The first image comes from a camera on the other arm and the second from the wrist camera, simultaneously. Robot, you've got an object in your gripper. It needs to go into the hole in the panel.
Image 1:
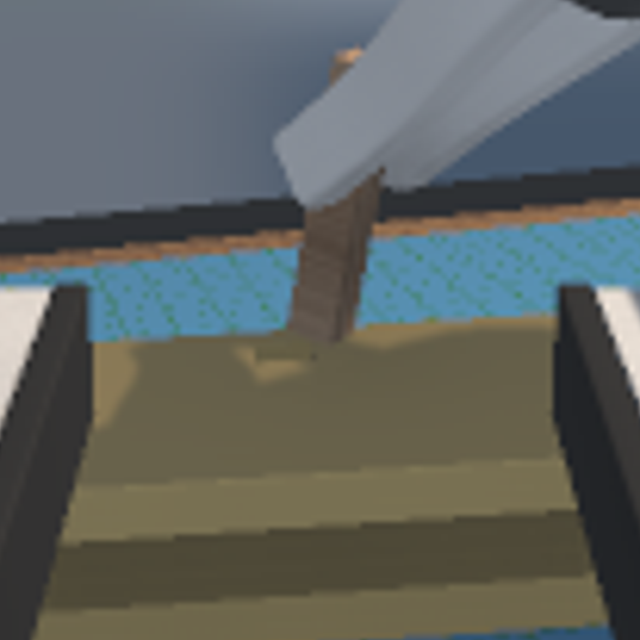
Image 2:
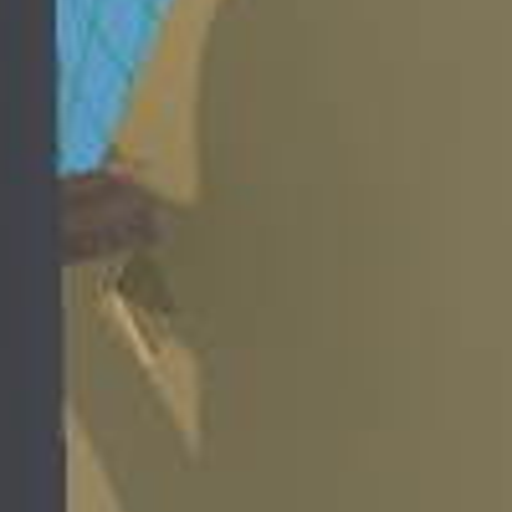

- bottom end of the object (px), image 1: [320, 330]
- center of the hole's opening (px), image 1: [282, 352]
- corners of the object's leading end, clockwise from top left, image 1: [285, 329], [310, 315], [354, 332], [329, 346]
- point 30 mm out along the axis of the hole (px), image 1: [272, 154]
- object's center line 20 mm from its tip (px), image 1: [342, 209]
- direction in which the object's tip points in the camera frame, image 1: [-0.16, 0.90, 0.41]
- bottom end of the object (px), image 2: [121, 207]
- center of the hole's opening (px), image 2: [142, 297]
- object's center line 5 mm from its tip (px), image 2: [80, 216]
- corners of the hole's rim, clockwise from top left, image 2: [136, 232], [175, 308], [148, 362], [111, 287]
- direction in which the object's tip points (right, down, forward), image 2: [0.68, -0.13, 0.72]
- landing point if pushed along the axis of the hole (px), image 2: [133, 204]
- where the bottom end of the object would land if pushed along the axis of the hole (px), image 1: [320, 338]

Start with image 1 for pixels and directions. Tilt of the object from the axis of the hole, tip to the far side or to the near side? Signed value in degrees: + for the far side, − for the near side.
9

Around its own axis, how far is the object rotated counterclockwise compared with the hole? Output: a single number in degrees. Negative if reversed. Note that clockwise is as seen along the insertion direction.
-33

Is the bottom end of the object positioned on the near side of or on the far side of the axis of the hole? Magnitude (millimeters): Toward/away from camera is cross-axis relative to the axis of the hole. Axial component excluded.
far side, 6.5 mm

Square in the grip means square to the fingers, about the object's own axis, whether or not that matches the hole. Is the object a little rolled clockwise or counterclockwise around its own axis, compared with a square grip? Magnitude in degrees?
counterclockwise, 20°

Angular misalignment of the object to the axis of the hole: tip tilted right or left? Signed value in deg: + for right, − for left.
-12

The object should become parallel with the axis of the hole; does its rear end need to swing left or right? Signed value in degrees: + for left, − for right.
12

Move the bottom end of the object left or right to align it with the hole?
left

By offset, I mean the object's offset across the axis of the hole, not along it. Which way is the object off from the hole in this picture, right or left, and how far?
Right, 5.8 mm

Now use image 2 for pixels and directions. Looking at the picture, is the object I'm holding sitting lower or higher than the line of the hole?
higher

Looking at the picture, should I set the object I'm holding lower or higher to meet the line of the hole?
lower
